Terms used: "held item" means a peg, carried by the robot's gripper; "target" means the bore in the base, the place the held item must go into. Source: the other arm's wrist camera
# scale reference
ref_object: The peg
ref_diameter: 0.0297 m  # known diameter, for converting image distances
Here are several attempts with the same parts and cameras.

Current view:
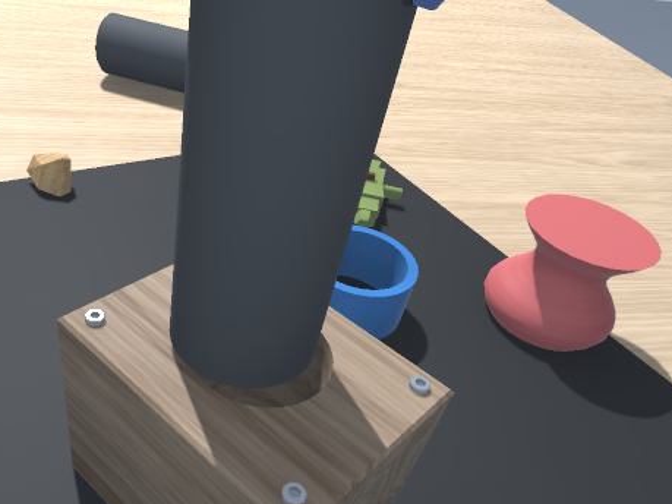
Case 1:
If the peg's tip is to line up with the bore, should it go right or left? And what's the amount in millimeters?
4.2 mm right
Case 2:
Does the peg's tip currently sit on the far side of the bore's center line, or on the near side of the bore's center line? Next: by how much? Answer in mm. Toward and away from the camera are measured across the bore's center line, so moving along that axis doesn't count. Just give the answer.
1.5 mm to the far side
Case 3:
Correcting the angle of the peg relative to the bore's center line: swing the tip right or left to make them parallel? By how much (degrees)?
0°
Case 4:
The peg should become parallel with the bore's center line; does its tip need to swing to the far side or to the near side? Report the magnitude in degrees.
0°
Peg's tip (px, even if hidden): (242, 340)
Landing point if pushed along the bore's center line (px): (241, 341)
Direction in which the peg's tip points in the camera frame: [-0.12, 0.70, 0.70]

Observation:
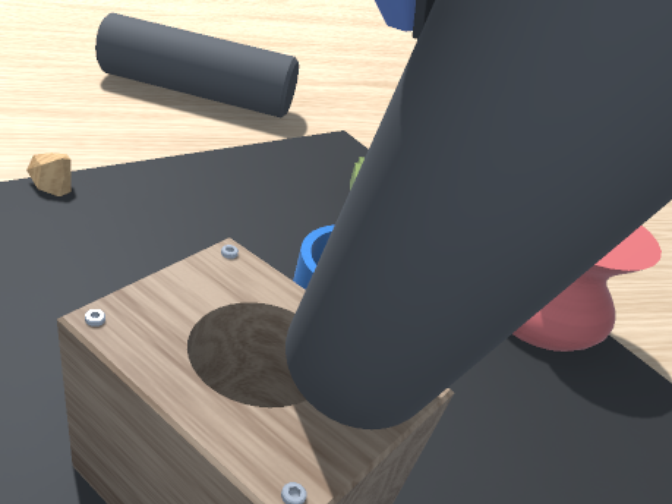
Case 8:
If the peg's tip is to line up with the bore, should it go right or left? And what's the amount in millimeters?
19.0 mm left
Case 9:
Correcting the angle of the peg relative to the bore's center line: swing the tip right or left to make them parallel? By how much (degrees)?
6° right
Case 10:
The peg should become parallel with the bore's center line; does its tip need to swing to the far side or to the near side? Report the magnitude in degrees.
20° to the near side
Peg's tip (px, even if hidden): (358, 358)
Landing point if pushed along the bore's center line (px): (352, 376)
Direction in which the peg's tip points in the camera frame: [-0.12, 0.41, 0.90]

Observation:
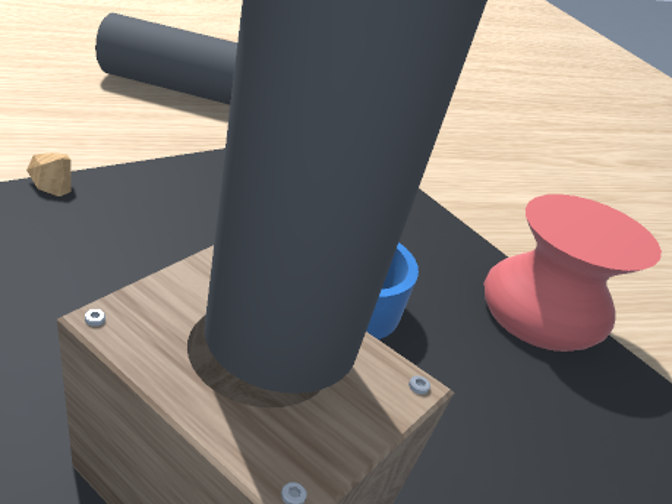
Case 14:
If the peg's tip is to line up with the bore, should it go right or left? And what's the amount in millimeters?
3.2 mm left
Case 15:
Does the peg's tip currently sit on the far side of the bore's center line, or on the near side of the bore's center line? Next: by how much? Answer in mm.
1.9 mm to the near side
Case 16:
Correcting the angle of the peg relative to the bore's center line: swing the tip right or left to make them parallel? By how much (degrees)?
0°
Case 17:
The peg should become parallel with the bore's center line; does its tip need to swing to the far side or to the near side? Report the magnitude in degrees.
0°
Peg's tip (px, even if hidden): (279, 342)
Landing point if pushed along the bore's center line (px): (275, 360)
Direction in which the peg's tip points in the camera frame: [-0.12, 0.70, 0.70]

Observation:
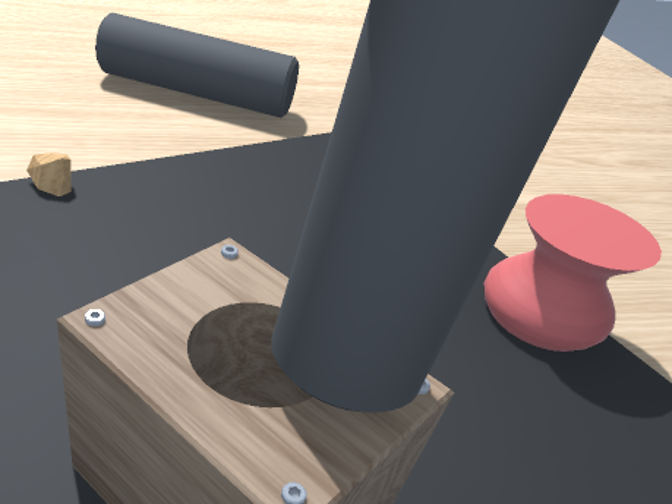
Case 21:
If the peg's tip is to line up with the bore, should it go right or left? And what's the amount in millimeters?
16.4 mm left
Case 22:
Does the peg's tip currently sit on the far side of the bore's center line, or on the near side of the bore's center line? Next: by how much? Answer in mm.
1.6 mm to the near side
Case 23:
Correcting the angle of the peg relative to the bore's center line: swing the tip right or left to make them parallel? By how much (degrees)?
2° right
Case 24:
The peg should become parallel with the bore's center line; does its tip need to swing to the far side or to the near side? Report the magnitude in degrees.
7° to the far side
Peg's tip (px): (343, 364)
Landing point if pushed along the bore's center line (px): (338, 378)
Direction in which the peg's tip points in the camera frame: [-0.19, 0.77, 0.61]

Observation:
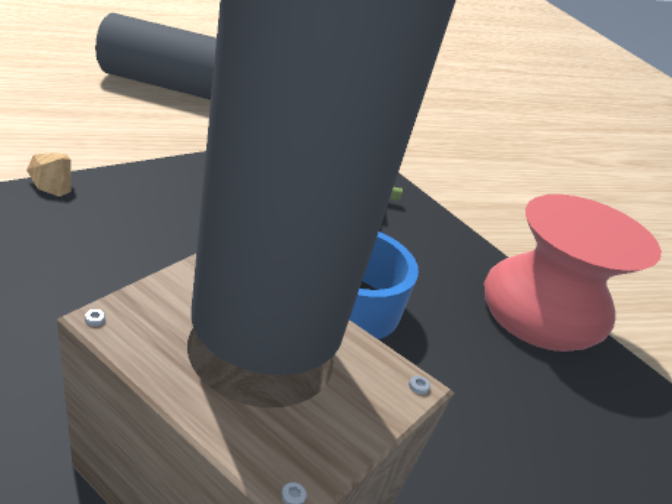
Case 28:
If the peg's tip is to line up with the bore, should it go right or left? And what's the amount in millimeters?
0.0 mm
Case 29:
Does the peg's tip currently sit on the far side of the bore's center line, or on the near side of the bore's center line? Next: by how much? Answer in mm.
0.0 mm
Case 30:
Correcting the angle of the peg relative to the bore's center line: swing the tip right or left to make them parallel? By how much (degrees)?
0°
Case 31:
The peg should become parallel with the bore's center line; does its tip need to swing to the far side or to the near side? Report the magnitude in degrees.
0°
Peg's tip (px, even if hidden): (266, 325)
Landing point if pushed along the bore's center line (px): (260, 350)
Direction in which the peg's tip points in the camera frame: [-0.12, 0.70, 0.70]

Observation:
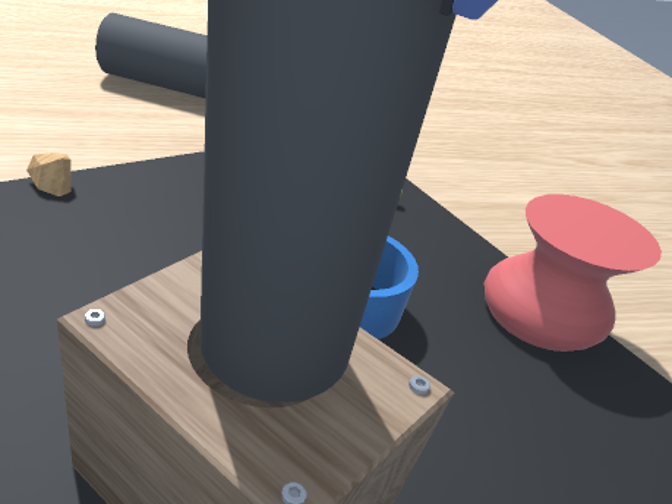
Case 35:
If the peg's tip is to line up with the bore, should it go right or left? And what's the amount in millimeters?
2.5 mm left
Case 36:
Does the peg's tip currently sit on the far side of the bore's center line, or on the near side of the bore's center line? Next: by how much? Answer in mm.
0.6 mm to the near side
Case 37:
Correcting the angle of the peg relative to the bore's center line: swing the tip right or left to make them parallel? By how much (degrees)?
3° left
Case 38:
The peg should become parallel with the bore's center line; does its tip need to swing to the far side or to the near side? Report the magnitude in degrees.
5° to the near side
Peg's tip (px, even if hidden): (274, 347)
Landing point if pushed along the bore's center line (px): (272, 355)
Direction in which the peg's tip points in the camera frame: [-0.06, 0.65, 0.76]

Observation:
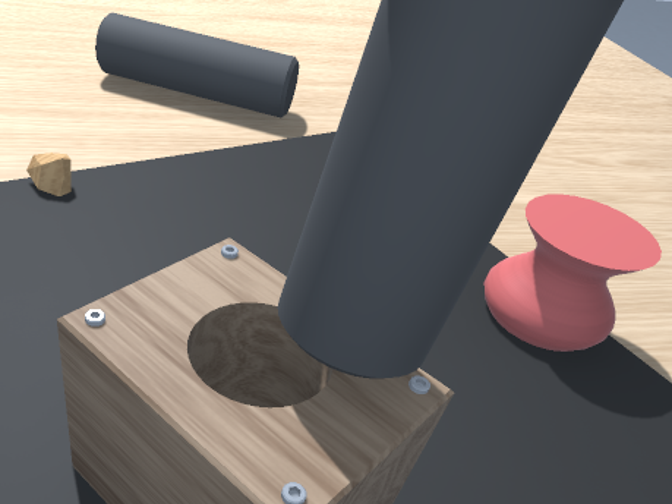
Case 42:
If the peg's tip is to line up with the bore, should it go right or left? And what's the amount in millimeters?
15.8 mm left
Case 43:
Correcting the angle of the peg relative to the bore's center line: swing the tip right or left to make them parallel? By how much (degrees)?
5° right
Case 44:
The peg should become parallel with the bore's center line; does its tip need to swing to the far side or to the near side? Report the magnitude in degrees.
8° to the far side
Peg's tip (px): (348, 333)
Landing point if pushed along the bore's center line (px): (338, 363)
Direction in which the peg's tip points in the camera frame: [-0.24, 0.76, 0.60]

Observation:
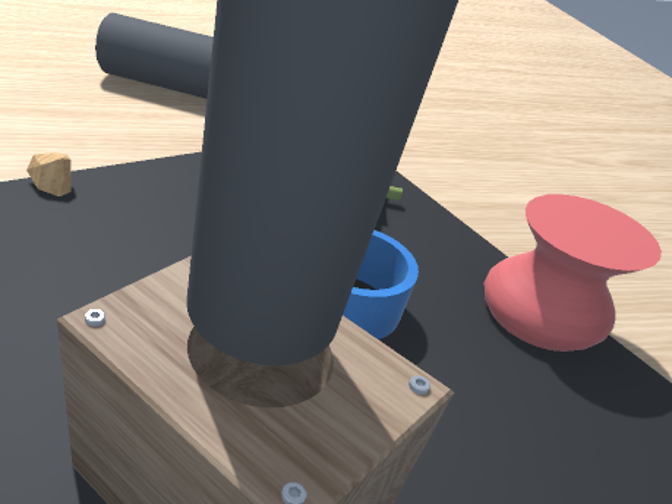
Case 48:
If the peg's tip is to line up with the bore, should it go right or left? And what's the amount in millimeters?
1.3 mm right
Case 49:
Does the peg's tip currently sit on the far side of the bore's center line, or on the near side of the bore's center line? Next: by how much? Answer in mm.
1.6 mm to the far side
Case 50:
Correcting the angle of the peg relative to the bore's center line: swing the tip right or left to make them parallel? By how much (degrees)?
1° right
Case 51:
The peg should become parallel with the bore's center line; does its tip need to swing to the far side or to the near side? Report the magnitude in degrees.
3° to the near side
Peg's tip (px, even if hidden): (261, 313)
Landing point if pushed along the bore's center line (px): (255, 344)
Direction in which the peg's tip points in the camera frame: [-0.13, 0.66, 0.74]
